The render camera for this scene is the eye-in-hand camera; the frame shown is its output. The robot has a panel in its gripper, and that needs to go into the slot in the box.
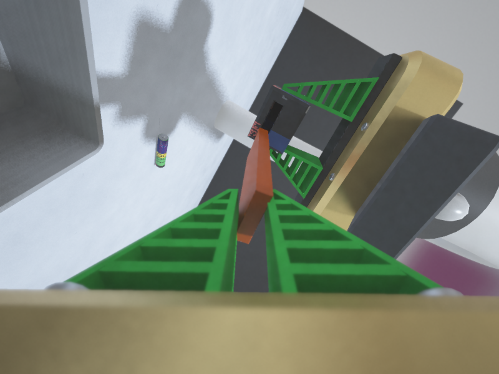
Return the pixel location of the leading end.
(257, 144)
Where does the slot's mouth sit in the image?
(270, 120)
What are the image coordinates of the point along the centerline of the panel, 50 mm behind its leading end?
(254, 184)
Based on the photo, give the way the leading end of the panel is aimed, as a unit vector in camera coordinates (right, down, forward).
[0.06, -0.47, 0.88]
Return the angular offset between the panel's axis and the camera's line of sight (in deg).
18°
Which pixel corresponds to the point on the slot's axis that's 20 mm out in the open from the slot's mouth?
(266, 125)
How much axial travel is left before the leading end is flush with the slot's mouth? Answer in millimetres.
Can't tell exactly when looking along the axis: about 0 to 13 mm. A side view would settle it.
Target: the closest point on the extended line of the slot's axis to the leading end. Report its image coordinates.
(269, 120)
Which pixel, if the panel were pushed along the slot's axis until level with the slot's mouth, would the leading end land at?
(258, 143)
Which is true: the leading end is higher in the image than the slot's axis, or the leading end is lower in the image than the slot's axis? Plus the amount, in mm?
lower, 13.7 mm
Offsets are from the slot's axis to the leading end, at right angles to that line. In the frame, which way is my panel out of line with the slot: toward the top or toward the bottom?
bottom
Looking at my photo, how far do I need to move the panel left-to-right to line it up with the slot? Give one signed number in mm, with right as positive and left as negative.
+6.8 mm
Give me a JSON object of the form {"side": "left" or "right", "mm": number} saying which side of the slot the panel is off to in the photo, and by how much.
{"side": "left", "mm": 6.8}
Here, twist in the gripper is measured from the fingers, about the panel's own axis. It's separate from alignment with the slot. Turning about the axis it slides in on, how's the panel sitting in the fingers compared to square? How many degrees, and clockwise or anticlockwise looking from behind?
21 degrees clockwise
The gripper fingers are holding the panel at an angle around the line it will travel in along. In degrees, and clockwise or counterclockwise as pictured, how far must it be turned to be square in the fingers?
21 degrees, counterclockwise
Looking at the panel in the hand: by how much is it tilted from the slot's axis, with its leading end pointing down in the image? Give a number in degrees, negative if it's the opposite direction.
-4
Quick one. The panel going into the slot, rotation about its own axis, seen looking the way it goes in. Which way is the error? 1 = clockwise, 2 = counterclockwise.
2
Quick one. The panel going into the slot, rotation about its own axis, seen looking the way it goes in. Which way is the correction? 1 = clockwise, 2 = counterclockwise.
1
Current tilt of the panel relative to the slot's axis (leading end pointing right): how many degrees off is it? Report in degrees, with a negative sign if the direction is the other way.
-6
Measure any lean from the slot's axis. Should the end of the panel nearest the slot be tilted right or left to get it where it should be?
right
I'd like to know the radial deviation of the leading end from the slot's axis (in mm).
15.3 mm
